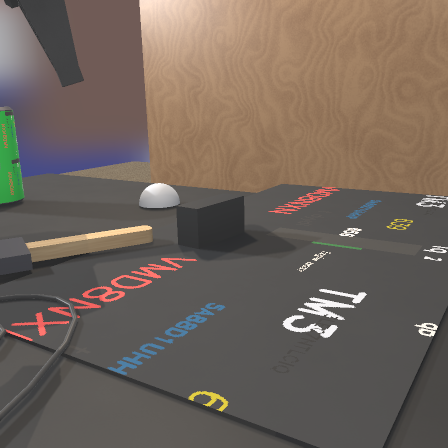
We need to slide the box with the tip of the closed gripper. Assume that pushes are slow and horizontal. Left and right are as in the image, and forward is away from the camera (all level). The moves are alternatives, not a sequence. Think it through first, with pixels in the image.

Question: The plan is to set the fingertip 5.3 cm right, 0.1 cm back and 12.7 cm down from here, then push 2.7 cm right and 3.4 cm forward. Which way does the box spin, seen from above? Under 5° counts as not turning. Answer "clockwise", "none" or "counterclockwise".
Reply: Center of mass: (212, 219)
Path: (154, 245) to (190, 233)
The line of the push goes through the center of mass.
That leaves almost no lever to turn it.
Answer: none

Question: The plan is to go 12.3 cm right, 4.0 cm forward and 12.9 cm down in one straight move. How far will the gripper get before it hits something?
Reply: Path of the gripper's tip: (73, 83) to (239, 232)
Height above the table: 13.9 cm to 0.9 cm
After 14.4 cm, a finger hits the box at (198, 206).
Answer: About 14.4 cm

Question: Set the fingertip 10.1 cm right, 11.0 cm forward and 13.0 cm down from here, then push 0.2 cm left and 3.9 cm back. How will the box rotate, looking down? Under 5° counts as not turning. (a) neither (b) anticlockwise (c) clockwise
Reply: Center of mass: (212, 219)
Path: (215, 215) to (213, 225)
The line of the push goes through the center of mass.
The fingertip meets that side 54° from head-on, so it slides along it, and the force ends up left of the center of mass.
That turns it clockwise.
Answer: c

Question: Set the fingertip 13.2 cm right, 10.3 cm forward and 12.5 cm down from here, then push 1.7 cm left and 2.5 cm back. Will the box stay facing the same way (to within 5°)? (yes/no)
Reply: Center of mass: (212, 219)
Path: (246, 211) to (230, 217)
Looking along the push, its line passes 0.2 cm left of the center of mass.
That leaves almost no lever to turn it.
Answer: yes

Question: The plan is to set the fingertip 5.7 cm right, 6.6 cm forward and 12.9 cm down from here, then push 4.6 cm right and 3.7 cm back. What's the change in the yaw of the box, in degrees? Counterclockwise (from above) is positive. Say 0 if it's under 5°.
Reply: Center of mass: (212, 219)
Path: (169, 226) to (217, 235)
Looking along the push, its line passes 1.8 cm right of the center of mass.
Pushing on the right turns it counterclockwise.
Answer: 56

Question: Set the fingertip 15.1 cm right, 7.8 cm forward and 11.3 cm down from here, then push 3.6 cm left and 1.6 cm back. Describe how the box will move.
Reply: Center of mass: (212, 219)
Path: (268, 204) to (230, 208)
Looking along the push, its line passes 0.1 cm left of the center of mass.
The fingertip meets that side 62° from head-on, so it slides along it, and the force ends up right of the center of mass.
That turns it counterclockwise.
Answer: It slides, and turns counterclockwise by about 10° (seen from above).

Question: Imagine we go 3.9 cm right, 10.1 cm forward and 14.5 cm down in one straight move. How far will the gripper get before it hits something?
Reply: Path of the gripper's tip: (73, 83) to (155, 233)
Height above the table: 13.9 cm to -0.6 cm
After 17.0 cm, a finger hits the table at (143, 228).
Answer: About 17.0 cm

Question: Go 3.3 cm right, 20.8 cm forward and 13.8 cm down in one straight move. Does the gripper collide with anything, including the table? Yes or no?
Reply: Path of the gripper's tip: (73, 83) to (162, 205)
Height above the table: 13.9 cm to 0.0 cm
After 23.1 cm, a finger hits the dome at (159, 195).
Answer: Yes
